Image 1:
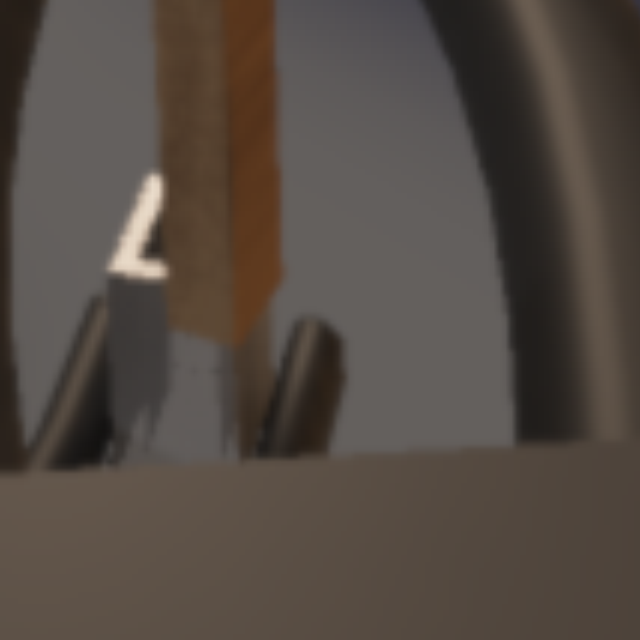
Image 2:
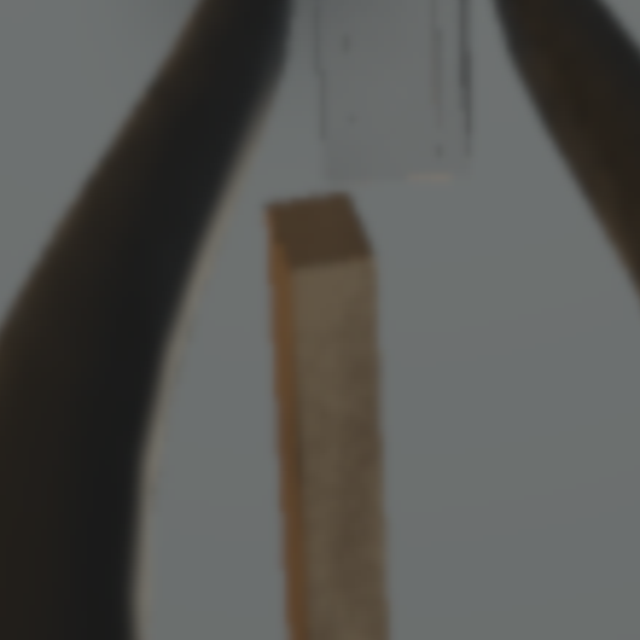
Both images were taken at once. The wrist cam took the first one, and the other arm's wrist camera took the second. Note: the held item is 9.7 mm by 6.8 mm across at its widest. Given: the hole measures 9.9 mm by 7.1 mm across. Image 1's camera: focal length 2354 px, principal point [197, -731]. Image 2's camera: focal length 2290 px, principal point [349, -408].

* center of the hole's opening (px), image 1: [188, 229]
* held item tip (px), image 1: [225, 303]
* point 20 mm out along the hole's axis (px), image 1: [179, 33]
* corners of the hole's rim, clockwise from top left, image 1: [164, 191], [238, 200], [212, 270], [136, 260]
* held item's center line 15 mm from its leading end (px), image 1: [219, 149]
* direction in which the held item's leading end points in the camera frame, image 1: [0.04, 0.97, 0.25]
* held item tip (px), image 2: [319, 229]
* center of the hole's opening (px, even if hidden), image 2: [394, 135]
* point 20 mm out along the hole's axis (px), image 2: [401, 347]
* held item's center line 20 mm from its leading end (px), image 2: [329, 449]
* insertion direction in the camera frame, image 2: [-0.03, -0.95, -0.29]
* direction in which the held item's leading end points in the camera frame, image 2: [-0.03, -0.95, -0.29]
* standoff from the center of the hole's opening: 1.5 mm
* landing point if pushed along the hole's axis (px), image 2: [318, 211]
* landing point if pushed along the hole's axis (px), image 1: [226, 318]
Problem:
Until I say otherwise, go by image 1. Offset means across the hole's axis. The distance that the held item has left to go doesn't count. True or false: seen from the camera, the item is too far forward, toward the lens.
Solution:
True
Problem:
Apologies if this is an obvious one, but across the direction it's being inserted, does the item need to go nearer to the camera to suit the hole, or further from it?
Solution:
further
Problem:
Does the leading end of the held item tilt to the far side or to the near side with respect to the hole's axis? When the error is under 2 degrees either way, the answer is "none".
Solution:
none
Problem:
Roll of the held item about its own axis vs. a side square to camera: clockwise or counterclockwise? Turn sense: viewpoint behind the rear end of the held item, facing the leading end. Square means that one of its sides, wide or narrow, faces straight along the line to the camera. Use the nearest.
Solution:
clockwise
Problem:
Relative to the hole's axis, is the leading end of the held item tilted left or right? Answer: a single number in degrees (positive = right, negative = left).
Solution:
0
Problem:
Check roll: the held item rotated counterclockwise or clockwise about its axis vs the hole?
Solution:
clockwise
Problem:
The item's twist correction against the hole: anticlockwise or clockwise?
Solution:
The twist correction is anticlockwise.
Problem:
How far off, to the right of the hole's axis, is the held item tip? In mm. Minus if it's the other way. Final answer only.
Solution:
+3.1
